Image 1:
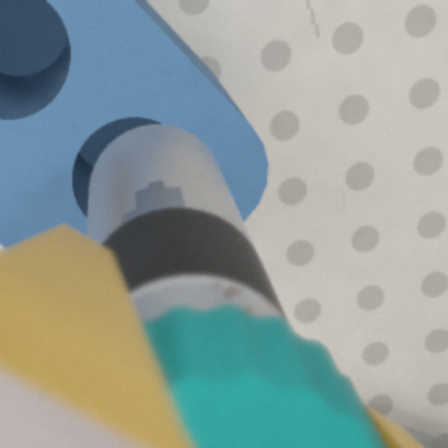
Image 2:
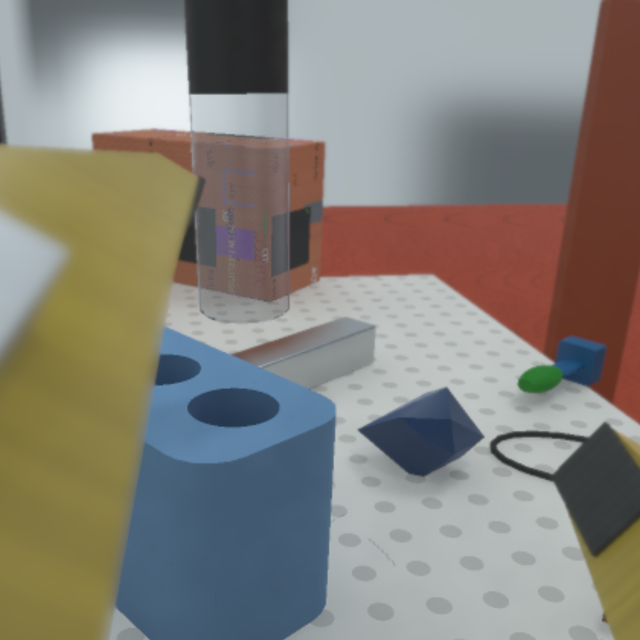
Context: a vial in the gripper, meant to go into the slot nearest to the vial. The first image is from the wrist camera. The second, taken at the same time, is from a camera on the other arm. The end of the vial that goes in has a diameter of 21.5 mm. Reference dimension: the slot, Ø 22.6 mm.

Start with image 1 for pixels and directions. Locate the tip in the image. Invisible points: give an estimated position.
(155, 190)

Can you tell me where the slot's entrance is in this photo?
(132, 178)

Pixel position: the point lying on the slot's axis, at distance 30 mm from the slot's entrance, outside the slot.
(143, 230)

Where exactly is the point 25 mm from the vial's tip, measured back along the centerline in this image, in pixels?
(163, 236)

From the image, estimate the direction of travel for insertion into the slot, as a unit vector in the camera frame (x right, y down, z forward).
[0.01, -0.47, 0.88]

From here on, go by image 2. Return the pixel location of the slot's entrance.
(233, 406)

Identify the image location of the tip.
(244, 311)

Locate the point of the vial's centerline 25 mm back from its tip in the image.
(241, 205)

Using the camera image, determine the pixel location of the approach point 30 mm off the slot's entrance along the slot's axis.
(233, 287)

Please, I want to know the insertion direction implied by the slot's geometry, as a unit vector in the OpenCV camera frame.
[-0.02, 0.93, 0.37]

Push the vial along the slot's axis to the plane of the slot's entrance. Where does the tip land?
(244, 399)

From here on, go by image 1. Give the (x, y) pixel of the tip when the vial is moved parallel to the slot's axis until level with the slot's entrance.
(145, 154)

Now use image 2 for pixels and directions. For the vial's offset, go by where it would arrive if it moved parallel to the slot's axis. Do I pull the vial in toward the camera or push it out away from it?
Pull it in toward the camera, 4.2 mm.

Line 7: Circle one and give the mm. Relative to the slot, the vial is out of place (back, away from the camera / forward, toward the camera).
Back, away from the camera, 4.2 mm

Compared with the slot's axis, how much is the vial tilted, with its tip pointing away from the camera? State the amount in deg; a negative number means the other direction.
-2

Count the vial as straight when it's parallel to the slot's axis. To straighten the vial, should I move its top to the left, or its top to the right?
Top to the right
